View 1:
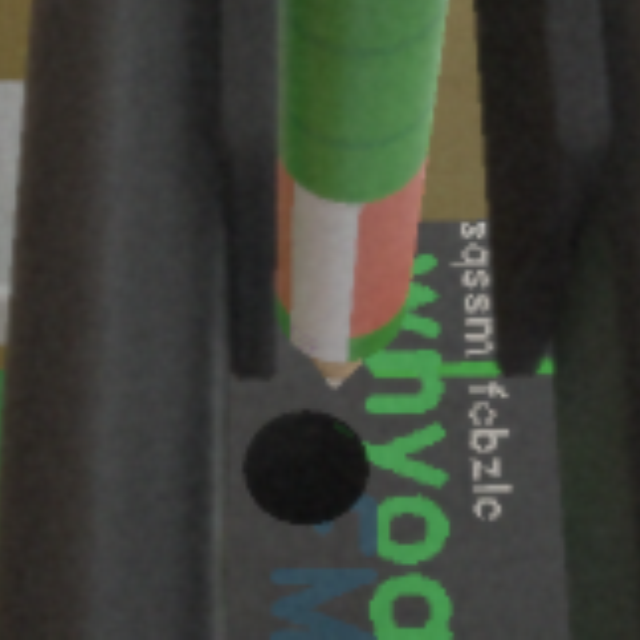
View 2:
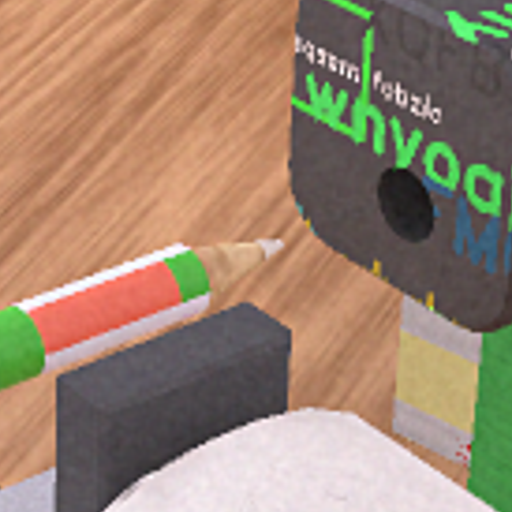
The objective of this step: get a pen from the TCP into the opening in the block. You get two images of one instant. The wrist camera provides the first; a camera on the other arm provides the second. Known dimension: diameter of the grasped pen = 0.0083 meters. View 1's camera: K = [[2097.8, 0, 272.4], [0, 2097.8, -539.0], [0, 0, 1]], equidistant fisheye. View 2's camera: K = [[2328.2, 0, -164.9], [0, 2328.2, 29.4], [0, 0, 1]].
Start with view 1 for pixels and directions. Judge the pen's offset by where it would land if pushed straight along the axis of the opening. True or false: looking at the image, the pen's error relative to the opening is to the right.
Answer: True
